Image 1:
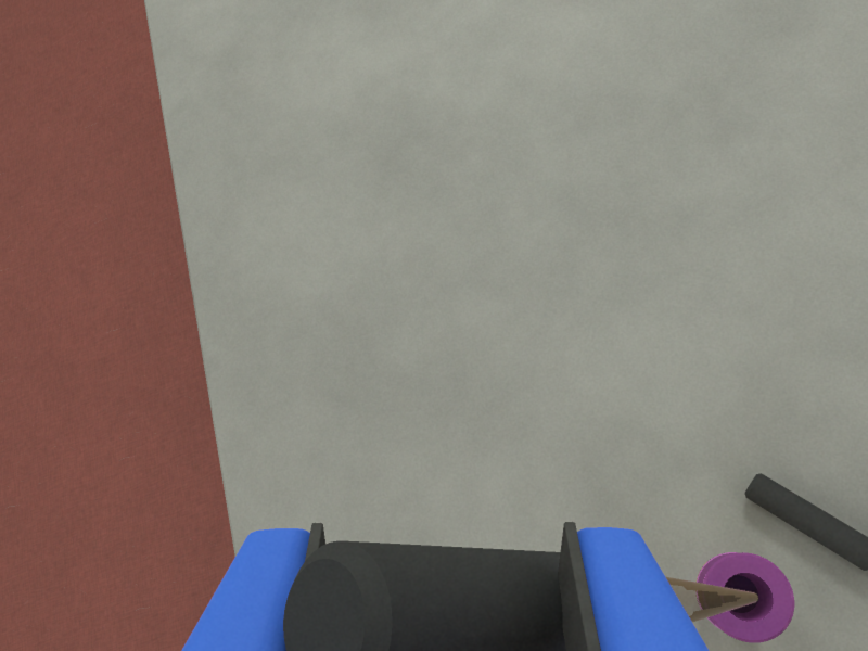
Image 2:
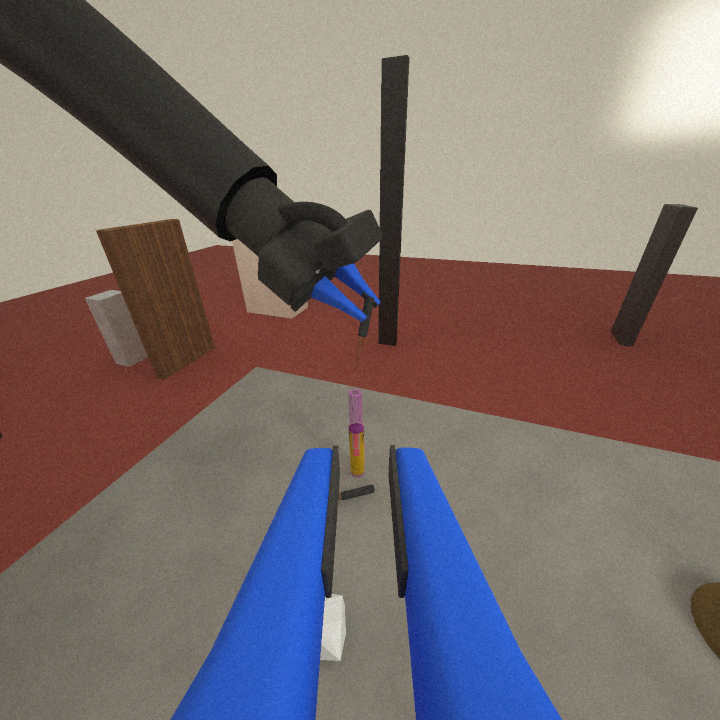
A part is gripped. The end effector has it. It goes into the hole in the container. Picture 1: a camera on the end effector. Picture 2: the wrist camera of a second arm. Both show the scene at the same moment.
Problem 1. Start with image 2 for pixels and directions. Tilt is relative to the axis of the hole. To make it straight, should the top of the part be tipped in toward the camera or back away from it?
It should be tipped 16.0 degrees in toward the camera.

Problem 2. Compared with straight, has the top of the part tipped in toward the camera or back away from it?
It has tipped 16.0 degrees back away from the camera.

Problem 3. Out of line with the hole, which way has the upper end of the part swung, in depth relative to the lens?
Away from the lens

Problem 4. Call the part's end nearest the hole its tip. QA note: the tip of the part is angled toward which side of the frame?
Left
